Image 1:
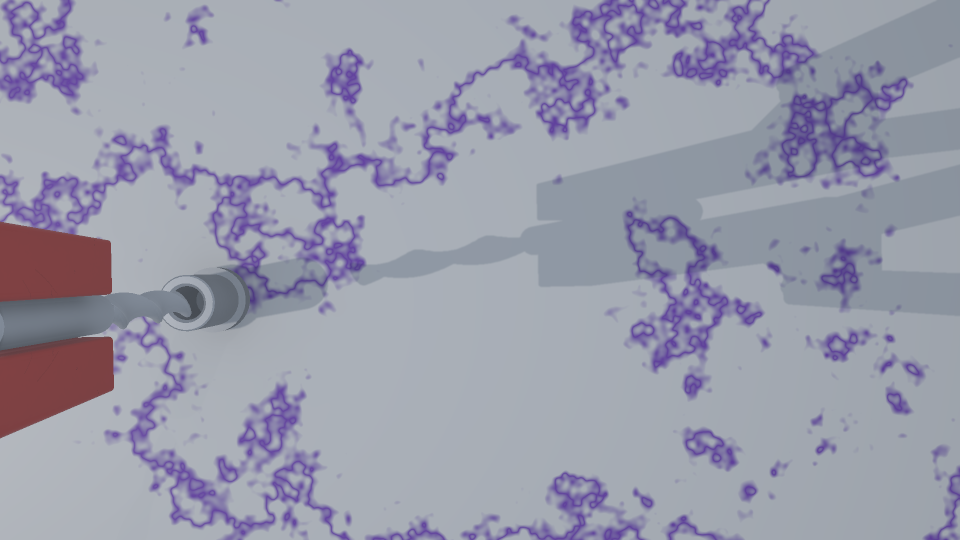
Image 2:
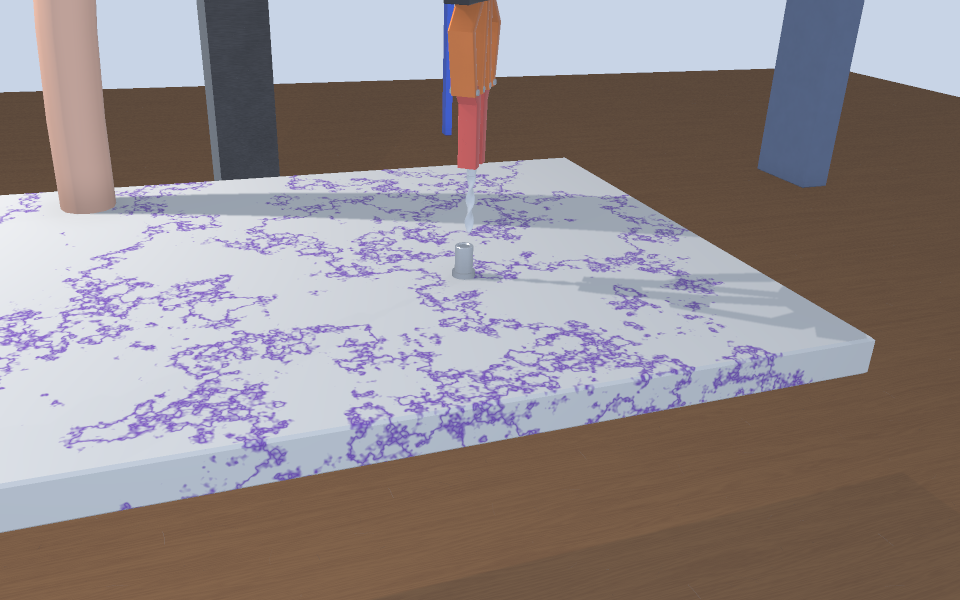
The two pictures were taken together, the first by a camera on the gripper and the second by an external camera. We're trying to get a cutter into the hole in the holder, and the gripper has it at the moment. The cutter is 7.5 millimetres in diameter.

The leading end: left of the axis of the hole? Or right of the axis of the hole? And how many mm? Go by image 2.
Right, 3.2 mm
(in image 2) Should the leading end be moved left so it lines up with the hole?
Yes
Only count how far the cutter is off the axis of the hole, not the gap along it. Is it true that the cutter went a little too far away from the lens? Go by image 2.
No
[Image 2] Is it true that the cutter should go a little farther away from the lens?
Yes
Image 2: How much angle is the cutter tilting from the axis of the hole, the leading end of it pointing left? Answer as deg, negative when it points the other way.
1
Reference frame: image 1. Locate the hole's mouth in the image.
(185, 303)
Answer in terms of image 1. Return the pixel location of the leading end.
(181, 304)
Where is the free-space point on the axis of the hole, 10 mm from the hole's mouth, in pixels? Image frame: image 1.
(171, 304)
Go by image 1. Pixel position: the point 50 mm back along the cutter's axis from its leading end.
(85, 315)
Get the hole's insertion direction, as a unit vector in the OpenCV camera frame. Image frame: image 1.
[-0.01, 0.00, 1.00]
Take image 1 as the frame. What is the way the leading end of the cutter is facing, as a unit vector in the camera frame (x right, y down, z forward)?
[-0.03, 0.00, 1.00]
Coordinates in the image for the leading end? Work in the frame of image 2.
(468, 230)
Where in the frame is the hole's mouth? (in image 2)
(464, 245)
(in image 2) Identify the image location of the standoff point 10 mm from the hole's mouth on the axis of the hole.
(464, 233)
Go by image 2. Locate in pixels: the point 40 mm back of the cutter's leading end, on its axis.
(470, 182)
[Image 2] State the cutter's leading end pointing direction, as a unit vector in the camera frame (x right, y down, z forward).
[-0.05, 0.91, 0.41]
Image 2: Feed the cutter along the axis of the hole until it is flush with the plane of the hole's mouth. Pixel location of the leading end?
(468, 245)
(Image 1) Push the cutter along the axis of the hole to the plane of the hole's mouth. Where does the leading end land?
(198, 302)
